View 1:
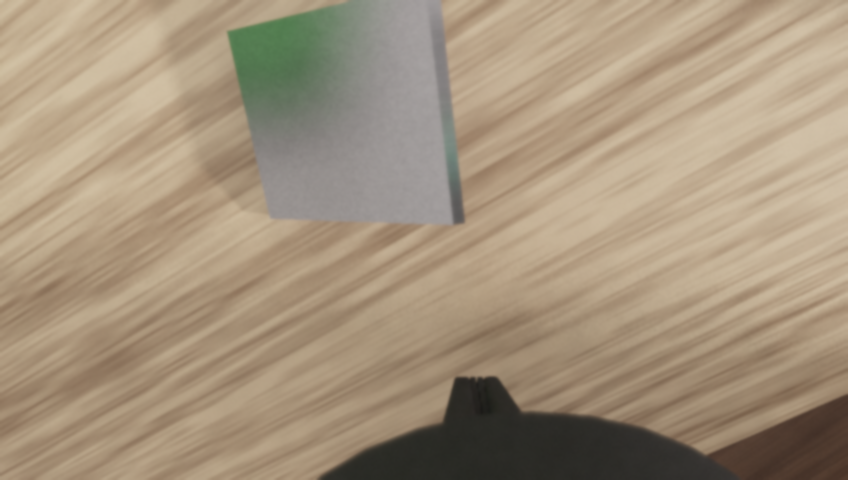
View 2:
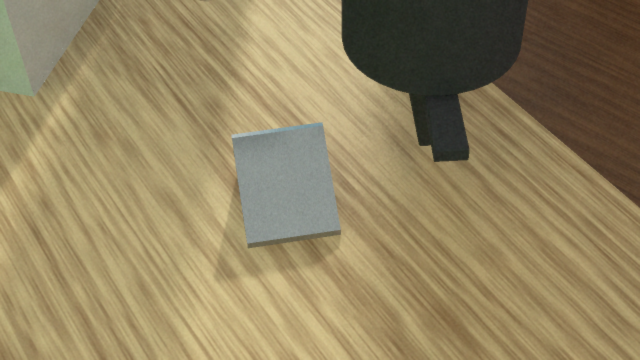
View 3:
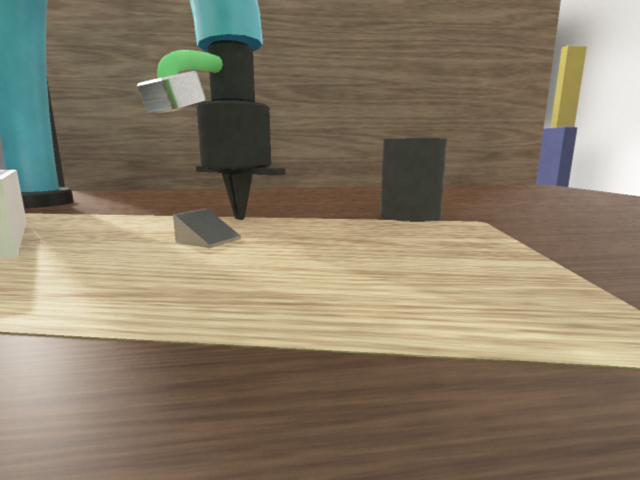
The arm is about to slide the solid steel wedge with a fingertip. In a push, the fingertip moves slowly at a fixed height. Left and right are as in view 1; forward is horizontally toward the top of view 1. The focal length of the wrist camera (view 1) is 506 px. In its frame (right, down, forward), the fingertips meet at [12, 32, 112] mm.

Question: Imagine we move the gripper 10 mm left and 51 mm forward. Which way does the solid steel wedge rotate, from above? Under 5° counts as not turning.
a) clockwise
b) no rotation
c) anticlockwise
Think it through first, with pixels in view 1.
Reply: The push goes from [476, 384] to [431, 152].
In view 1, it goes mostly up.
The center of mass is at [370, 115].
The push's line passes right of the center of mass.
Pushing up, right of the center of mass, turns it counterclockwise.
Answer: c

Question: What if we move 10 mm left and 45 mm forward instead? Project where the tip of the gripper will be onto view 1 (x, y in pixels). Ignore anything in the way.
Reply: [432, 183]

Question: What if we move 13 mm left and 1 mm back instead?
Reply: [417, 388]

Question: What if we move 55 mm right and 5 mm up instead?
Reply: [738, 400]
